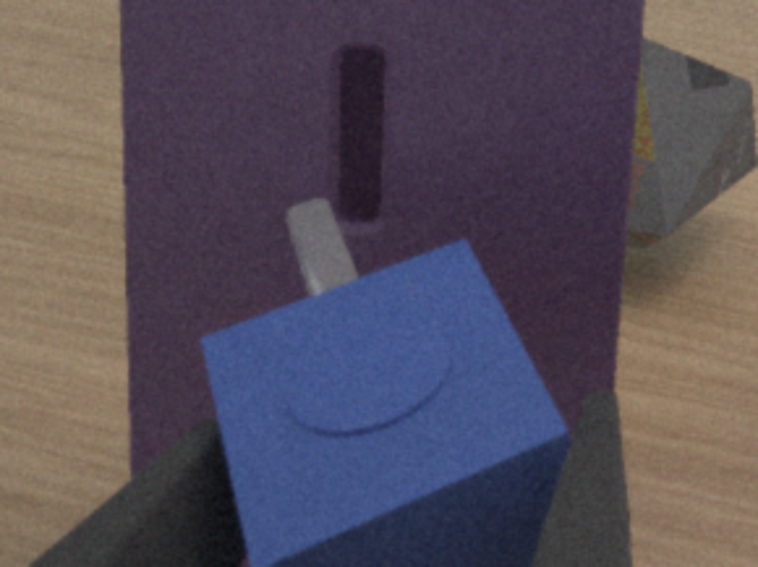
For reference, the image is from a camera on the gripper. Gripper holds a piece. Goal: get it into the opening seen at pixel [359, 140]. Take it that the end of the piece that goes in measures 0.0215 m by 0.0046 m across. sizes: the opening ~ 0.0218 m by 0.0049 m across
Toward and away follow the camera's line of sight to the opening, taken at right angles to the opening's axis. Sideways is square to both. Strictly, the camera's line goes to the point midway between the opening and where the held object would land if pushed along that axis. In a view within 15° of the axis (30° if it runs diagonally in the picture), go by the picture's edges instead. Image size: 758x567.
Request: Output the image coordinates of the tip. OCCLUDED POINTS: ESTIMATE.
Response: (326, 276)
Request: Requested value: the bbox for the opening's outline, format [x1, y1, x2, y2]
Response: [336, 51, 383, 226]
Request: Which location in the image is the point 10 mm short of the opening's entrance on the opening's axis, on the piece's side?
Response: (347, 178)
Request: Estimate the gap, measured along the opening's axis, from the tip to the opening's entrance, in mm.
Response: 9 mm
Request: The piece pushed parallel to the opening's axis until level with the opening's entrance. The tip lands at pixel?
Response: (339, 236)
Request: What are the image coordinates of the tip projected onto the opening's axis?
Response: (348, 175)
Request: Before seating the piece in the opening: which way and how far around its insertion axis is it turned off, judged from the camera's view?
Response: counterclockwise 14°
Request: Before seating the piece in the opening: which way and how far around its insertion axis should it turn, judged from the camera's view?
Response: clockwise 14°
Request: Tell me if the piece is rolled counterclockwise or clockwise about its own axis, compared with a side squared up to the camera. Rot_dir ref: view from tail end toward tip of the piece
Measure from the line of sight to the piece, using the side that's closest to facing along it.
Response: Clockwise
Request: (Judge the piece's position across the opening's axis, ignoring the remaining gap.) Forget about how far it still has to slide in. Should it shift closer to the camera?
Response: Yes
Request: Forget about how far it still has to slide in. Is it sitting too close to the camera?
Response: No
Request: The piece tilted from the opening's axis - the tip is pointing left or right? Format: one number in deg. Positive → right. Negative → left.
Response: -21
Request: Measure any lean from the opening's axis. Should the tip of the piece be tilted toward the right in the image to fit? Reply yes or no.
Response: yes
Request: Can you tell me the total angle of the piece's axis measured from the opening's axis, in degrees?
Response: 21 degrees
